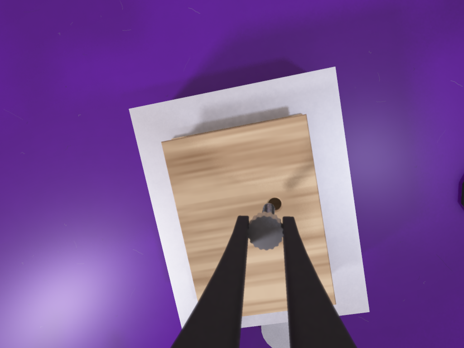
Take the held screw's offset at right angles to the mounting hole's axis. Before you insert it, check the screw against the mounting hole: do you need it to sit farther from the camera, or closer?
Farther
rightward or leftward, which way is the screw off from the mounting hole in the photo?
leftward
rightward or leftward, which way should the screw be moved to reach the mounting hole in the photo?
rightward
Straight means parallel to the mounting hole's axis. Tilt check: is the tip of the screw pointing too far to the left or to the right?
right
